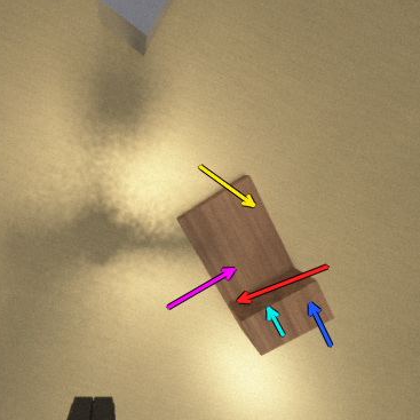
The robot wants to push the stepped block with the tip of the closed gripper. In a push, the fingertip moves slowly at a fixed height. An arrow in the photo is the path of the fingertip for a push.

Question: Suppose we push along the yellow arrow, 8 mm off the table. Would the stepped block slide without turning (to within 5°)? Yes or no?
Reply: No
